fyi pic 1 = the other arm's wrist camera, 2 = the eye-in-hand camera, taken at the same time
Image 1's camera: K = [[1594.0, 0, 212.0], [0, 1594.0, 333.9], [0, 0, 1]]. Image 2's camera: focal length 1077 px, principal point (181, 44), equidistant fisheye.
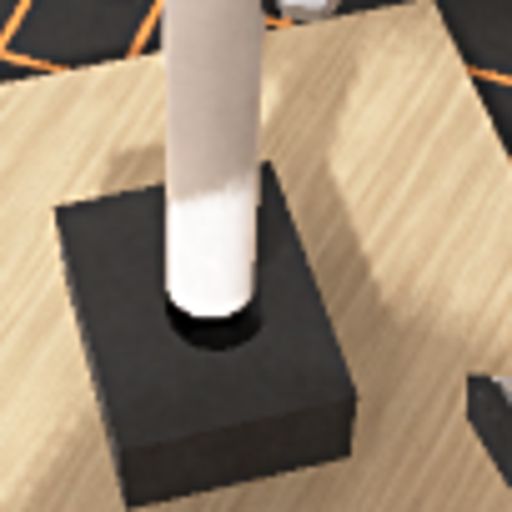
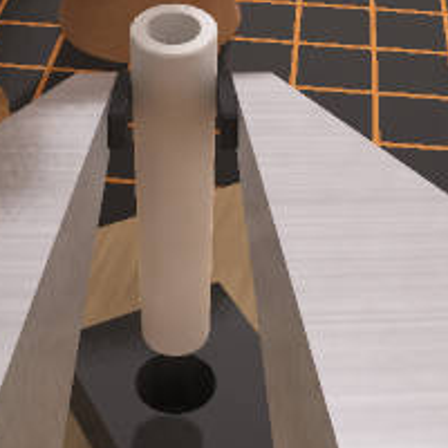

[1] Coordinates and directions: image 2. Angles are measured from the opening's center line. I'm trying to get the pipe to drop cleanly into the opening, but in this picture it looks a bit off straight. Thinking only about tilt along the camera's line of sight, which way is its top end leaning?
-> Toward the camera
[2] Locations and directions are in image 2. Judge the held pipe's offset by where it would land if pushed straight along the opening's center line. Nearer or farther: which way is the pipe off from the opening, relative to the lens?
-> Farther
